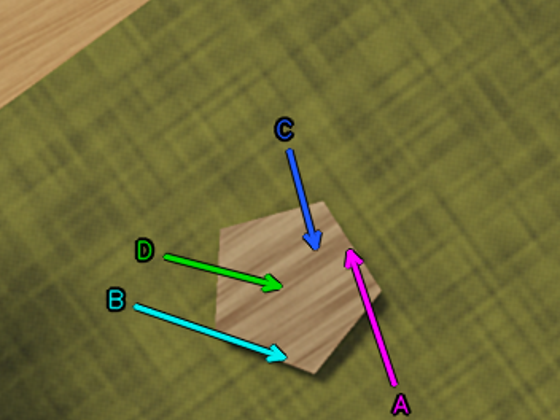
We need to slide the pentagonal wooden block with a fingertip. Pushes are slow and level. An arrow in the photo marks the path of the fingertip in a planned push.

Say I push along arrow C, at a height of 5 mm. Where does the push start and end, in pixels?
From [289, 151] to [315, 246]

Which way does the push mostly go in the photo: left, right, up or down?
down

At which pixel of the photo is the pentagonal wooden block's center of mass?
[290, 286]

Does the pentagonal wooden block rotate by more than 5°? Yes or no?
Yes
